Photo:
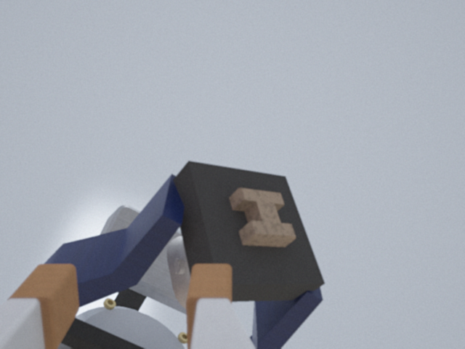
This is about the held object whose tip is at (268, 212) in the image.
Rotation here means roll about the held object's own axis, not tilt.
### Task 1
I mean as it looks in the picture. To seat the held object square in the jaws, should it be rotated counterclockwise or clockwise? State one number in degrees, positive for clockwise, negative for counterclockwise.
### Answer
27

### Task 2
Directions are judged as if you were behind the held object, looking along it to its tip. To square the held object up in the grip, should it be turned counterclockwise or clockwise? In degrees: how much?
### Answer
27 degrees counterclockwise

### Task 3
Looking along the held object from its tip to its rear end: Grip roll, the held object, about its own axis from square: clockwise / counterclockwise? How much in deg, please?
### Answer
27 degrees counterclockwise

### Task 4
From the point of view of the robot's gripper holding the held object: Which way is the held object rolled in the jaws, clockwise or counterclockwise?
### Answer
Clockwise
